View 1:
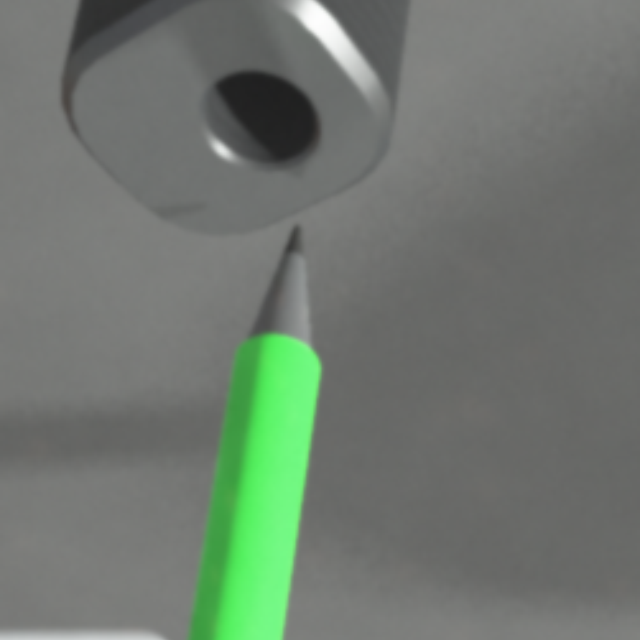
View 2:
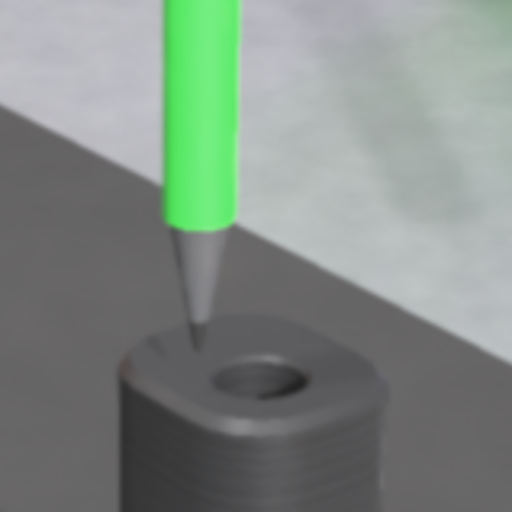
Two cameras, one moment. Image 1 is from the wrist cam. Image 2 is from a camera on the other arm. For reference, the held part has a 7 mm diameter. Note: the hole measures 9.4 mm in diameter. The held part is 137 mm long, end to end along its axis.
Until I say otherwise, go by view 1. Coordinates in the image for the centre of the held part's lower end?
[297, 227]
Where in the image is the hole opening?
[259, 122]
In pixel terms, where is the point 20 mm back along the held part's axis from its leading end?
[267, 421]
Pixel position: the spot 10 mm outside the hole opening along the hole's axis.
[243, 217]
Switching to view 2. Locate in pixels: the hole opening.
[260, 377]
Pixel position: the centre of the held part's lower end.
[197, 351]
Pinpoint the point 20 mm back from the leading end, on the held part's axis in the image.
[199, 158]
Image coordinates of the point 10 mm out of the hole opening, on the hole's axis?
[263, 285]
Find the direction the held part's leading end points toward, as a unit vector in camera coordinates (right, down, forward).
[0.02, 0.84, 0.55]
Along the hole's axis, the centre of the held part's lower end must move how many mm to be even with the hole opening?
4.5 mm
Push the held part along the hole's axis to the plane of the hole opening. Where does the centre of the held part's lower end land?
[197, 392]
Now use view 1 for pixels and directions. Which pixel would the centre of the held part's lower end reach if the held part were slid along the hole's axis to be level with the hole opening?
[304, 186]
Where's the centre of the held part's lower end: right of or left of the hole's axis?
Right
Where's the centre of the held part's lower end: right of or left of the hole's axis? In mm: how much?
4.6 mm right
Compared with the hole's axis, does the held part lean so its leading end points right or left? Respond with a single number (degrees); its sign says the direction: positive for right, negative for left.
0
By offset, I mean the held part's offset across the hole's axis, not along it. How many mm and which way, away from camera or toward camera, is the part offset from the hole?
5.8 mm away from the camera.
